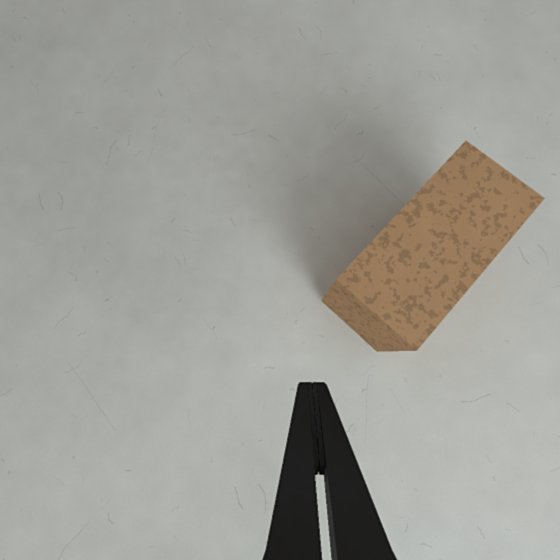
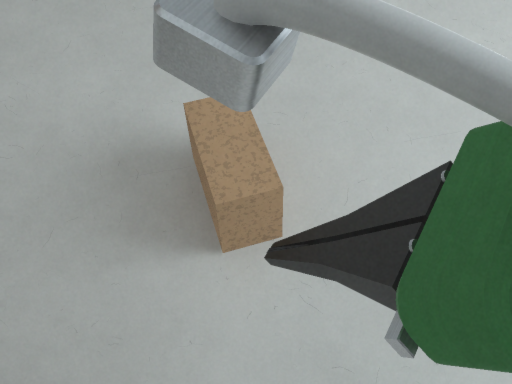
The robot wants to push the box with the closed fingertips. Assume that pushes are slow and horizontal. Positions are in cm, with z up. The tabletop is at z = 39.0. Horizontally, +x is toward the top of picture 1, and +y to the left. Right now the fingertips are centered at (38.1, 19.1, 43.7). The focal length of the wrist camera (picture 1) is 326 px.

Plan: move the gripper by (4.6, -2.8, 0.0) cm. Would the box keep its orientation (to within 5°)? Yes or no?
No

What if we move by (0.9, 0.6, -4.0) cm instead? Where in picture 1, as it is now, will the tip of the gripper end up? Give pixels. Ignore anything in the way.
(291, 359)

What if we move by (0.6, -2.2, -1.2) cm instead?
(362, 368)
